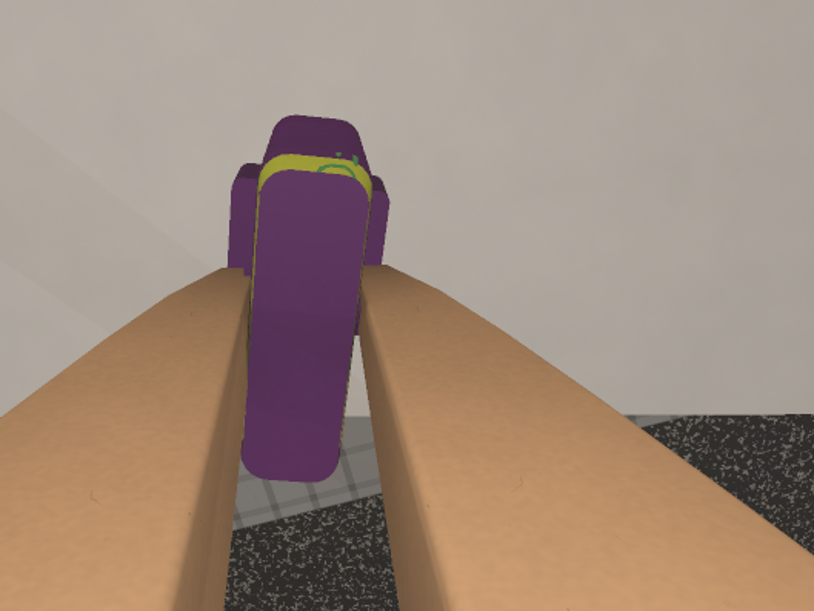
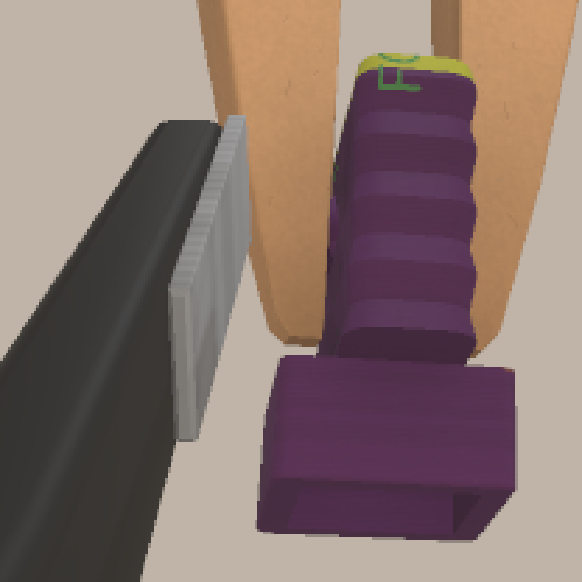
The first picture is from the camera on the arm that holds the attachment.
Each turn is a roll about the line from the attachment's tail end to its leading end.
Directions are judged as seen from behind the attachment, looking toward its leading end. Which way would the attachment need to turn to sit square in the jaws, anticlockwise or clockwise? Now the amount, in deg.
Anticlockwise, 6 degrees
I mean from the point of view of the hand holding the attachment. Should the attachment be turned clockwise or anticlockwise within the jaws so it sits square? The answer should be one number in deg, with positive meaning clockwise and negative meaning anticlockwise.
-6
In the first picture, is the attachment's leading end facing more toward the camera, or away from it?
Away
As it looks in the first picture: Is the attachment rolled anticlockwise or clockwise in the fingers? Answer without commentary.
Clockwise
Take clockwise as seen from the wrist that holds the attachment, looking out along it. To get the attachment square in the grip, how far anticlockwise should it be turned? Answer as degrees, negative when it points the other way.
6
